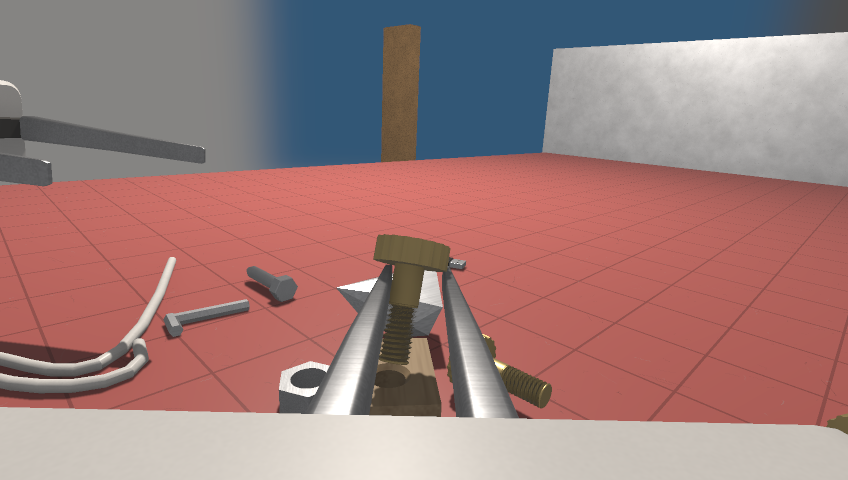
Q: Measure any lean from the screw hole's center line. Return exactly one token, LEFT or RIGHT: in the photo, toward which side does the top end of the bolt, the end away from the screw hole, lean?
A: RIGHT
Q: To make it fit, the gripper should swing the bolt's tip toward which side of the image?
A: Right
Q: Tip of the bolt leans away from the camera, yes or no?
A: No
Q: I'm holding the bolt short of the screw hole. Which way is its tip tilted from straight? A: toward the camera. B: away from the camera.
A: A
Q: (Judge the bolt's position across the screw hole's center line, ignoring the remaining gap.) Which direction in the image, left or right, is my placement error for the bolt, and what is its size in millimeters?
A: Right, 2 mm
